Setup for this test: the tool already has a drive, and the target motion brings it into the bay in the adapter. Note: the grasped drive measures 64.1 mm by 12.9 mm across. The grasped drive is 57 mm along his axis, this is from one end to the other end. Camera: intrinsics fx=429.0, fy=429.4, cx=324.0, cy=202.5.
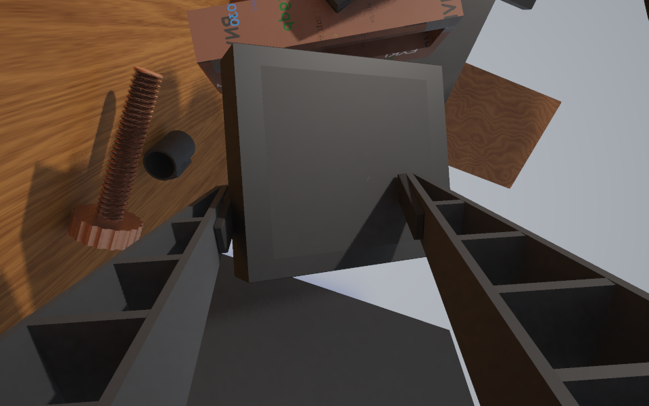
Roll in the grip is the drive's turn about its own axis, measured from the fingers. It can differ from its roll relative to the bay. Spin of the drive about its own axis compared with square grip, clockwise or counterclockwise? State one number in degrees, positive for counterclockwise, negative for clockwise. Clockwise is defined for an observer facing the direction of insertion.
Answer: -27
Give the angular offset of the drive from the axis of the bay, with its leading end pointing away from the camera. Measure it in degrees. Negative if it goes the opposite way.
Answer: 1
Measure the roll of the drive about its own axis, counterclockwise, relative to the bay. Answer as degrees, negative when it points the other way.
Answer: -24
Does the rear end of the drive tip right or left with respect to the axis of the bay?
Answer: left
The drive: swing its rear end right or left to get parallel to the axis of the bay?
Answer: right
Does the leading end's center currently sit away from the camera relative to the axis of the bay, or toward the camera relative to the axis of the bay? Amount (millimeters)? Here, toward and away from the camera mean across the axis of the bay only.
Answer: toward, 12.4 mm
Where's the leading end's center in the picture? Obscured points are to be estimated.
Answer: [338, 62]
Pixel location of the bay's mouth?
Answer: [333, 56]
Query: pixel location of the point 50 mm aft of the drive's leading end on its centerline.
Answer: [350, 239]
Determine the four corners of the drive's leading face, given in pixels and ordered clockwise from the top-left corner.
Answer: [232, 41], [441, 65], [414, 77], [219, 59]
